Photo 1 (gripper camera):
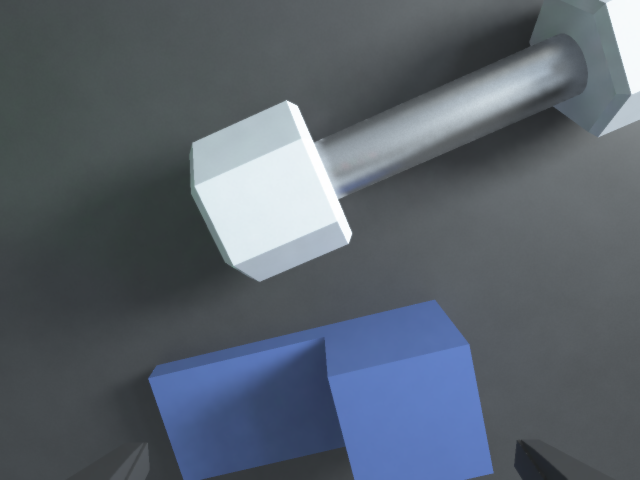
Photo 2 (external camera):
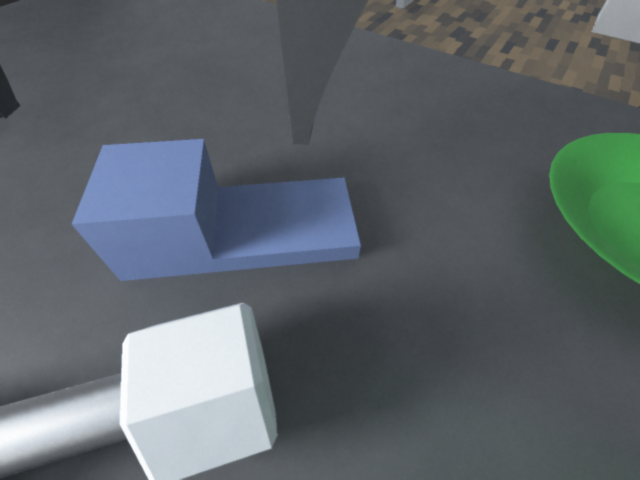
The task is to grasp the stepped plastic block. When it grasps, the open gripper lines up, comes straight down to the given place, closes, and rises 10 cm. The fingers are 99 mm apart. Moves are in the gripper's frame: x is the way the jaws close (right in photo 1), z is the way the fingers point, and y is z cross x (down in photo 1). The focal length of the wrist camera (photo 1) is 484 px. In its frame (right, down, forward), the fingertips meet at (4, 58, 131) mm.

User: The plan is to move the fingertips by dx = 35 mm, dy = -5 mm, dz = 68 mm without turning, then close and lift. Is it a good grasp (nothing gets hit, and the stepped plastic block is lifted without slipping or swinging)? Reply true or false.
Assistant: false

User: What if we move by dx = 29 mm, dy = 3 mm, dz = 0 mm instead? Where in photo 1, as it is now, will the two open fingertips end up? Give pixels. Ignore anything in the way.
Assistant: (257, 463) and (618, 460)
